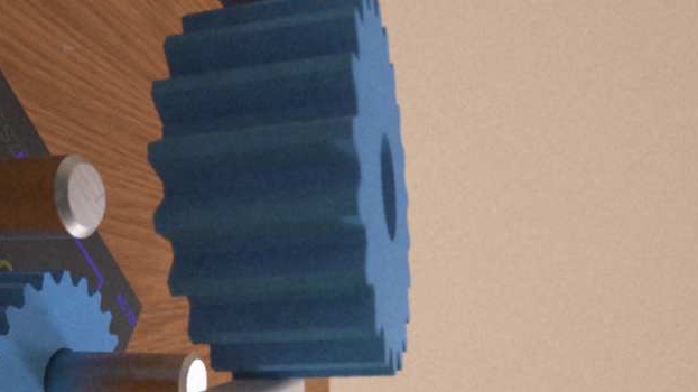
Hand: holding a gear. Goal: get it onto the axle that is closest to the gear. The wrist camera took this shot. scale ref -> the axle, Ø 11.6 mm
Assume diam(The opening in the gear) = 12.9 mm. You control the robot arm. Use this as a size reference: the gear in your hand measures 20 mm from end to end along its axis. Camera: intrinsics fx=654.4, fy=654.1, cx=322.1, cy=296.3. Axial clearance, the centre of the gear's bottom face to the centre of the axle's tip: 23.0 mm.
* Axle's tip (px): (87, 196)
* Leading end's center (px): (235, 201)
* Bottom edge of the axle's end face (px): (90, 228)
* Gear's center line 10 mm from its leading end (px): (311, 194)
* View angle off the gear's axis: 70°
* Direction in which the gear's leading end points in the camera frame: [-0.97, 0.05, 0.23]
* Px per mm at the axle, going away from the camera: 4.0
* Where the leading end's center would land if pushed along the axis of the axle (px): (72, 207)
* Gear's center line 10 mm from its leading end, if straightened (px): (312, 199)
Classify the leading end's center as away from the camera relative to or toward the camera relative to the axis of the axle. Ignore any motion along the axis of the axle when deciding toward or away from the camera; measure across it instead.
Toward
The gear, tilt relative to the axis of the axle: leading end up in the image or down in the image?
Down
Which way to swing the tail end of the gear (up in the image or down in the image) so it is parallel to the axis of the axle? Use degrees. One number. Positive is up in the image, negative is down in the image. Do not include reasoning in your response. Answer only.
-3
